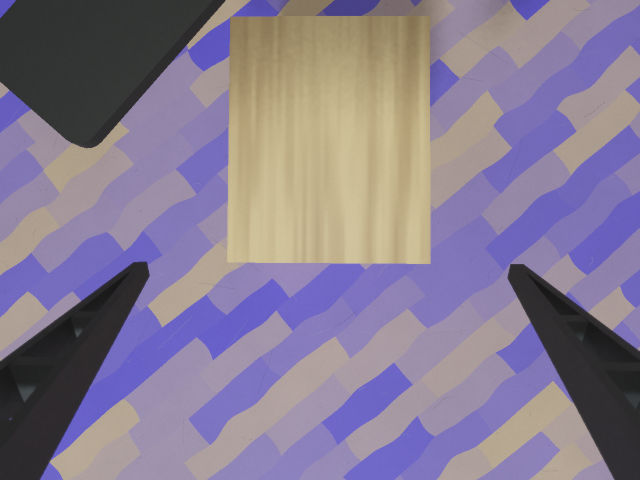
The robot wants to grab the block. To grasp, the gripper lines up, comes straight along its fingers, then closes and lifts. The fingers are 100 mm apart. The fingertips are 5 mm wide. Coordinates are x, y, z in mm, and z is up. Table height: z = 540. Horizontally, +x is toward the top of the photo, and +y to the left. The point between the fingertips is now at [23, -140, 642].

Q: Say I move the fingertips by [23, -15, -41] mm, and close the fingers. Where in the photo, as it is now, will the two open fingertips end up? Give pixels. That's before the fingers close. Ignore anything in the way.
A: [231, 203] and [504, 205]

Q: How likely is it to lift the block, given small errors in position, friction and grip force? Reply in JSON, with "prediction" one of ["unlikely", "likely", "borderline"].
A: {"prediction": "likely"}
